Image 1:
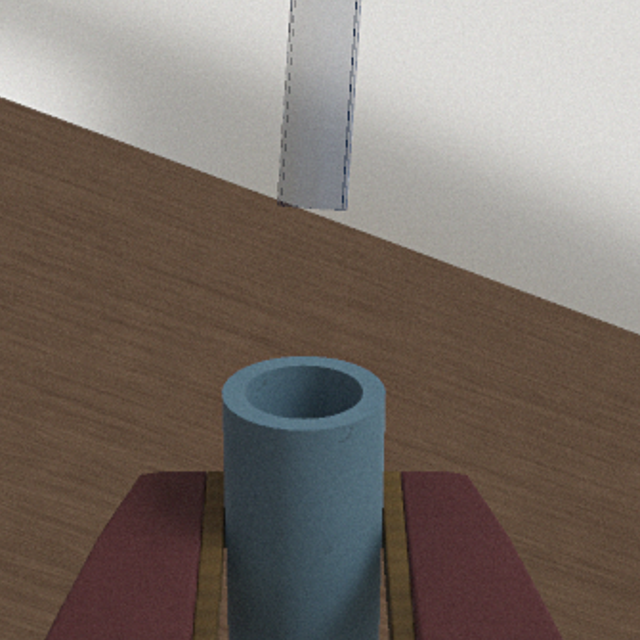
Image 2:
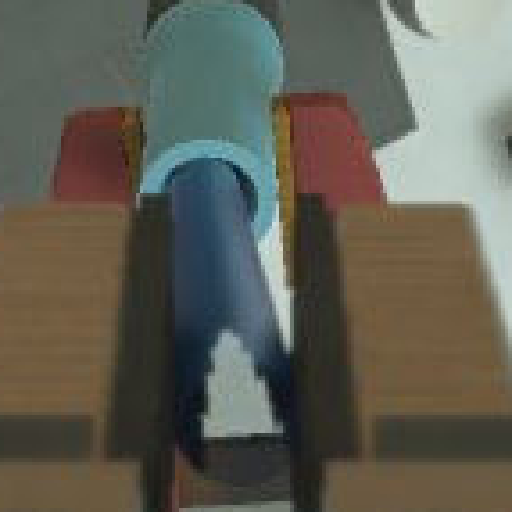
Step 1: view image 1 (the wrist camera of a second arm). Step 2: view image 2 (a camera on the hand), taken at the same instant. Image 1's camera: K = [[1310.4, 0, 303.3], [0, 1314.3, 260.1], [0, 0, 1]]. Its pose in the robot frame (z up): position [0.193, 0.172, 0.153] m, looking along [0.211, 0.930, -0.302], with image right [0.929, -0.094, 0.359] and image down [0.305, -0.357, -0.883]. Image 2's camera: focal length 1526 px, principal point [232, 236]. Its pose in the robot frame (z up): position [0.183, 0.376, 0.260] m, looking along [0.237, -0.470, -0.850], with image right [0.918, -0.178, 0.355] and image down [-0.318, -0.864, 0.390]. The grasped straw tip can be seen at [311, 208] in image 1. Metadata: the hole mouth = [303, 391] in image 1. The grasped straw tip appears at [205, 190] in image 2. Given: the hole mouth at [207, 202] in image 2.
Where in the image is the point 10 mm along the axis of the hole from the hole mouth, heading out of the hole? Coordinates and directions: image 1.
[303, 301]

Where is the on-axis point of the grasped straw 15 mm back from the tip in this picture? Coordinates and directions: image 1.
[321, 64]

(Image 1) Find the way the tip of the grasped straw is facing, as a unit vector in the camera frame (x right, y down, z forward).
[-0.07, 1.00, 0.06]

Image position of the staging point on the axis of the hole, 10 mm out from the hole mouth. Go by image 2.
[206, 241]

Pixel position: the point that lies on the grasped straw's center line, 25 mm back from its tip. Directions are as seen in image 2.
[211, 233]

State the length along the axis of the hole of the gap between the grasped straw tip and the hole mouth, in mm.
16.5

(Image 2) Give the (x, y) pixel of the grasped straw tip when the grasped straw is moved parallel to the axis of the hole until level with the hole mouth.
[207, 127]

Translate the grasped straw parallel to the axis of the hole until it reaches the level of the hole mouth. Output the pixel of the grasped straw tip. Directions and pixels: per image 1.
[311, 350]

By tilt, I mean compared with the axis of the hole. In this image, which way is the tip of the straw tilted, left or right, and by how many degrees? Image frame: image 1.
Left, 4 degrees

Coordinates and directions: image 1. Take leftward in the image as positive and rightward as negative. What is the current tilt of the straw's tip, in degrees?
4°

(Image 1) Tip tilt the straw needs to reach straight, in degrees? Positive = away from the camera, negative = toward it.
+17°

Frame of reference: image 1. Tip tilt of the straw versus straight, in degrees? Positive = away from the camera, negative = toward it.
-17°

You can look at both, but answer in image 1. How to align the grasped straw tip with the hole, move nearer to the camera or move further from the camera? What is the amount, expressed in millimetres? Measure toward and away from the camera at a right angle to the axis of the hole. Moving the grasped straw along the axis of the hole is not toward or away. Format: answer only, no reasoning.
9.9 mm nearer

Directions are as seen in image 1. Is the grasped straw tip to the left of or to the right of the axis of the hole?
Right

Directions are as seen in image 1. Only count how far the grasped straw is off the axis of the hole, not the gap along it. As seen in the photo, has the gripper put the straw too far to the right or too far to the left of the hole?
It has put it too far to the right.

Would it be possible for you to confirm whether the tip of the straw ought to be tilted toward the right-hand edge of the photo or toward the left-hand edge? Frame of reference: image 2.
It ought to be tilted toward the right-hand edge.
